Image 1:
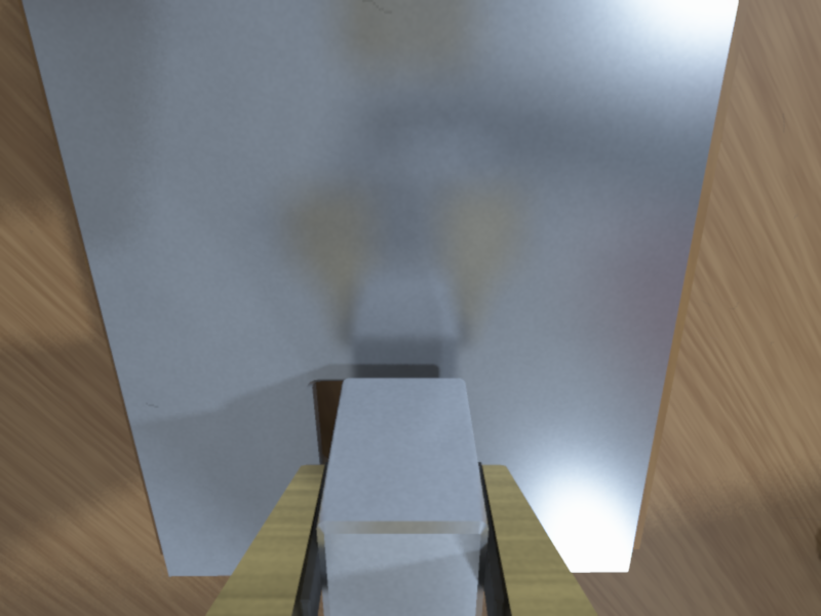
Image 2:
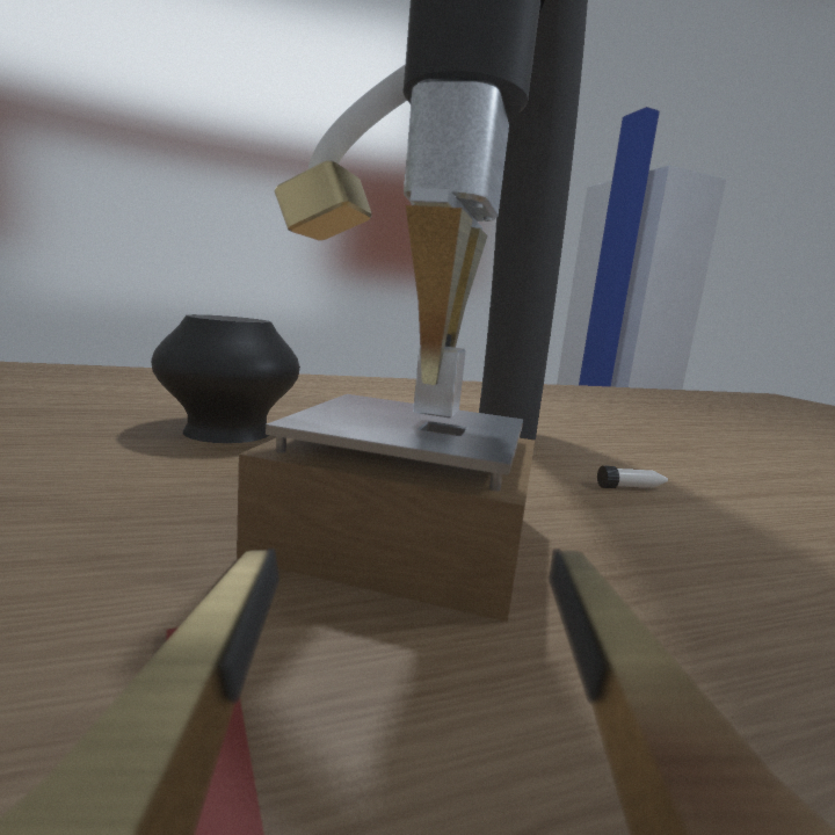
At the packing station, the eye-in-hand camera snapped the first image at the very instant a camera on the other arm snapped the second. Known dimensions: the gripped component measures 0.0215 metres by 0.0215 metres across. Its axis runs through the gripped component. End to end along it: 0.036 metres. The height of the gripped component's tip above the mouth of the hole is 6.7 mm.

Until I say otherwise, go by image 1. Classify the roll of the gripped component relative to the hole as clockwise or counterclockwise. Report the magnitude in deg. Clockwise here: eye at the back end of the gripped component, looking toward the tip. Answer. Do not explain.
Clockwise, 1 degree
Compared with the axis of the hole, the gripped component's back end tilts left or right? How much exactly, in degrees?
0 degrees
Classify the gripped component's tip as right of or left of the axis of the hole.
Right
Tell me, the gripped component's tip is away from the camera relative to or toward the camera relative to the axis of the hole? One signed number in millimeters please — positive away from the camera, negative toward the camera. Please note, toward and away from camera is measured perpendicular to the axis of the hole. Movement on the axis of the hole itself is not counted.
-6.5
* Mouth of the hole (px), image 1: (370, 430)
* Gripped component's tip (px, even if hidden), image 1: (404, 425)
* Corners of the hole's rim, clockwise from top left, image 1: (310, 384), (425, 382), (425, 473), (319, 474)
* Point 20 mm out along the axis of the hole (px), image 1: (363, 503)
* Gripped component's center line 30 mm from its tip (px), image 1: (403, 555)
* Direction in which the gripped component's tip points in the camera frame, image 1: [0.00, -0.43, 0.90]
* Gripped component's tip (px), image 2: (436, 412)
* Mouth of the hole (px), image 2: (443, 428)
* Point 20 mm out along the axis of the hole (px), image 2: (447, 391)
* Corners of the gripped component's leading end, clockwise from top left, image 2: (414, 412), (423, 406), (457, 411), (449, 418)
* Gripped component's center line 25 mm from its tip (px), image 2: (441, 367)
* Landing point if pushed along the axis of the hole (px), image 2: (435, 424)
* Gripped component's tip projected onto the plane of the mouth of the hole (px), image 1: (404, 404)
